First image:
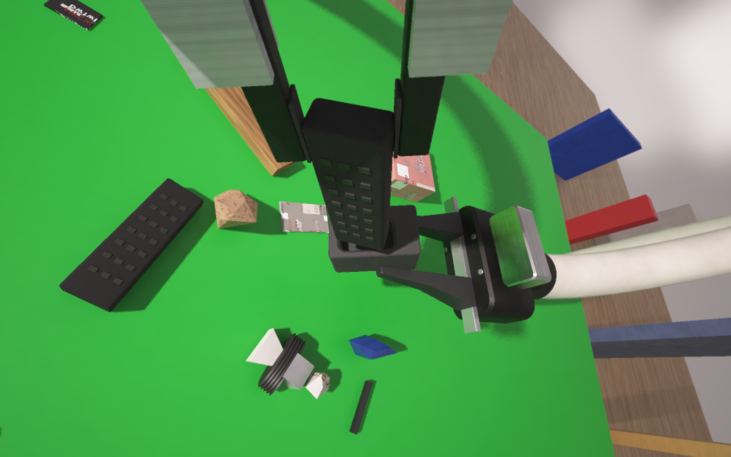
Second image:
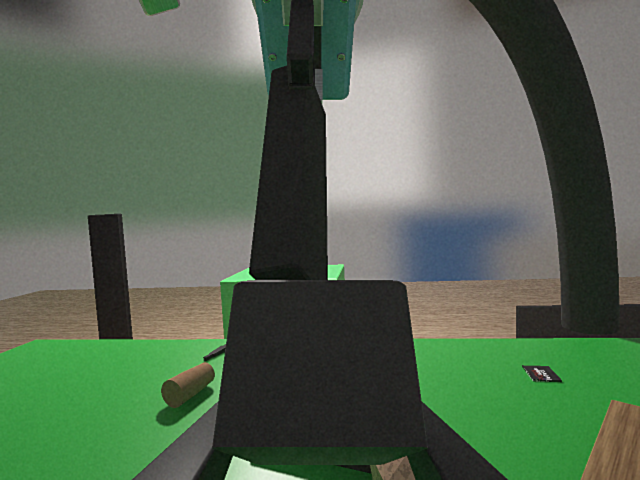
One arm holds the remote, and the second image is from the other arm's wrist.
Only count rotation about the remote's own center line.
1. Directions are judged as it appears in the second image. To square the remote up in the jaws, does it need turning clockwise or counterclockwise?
Clockwise

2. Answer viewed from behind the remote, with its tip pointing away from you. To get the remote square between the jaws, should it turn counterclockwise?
Yes

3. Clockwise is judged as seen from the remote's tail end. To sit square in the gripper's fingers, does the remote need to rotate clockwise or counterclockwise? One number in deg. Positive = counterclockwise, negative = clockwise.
18
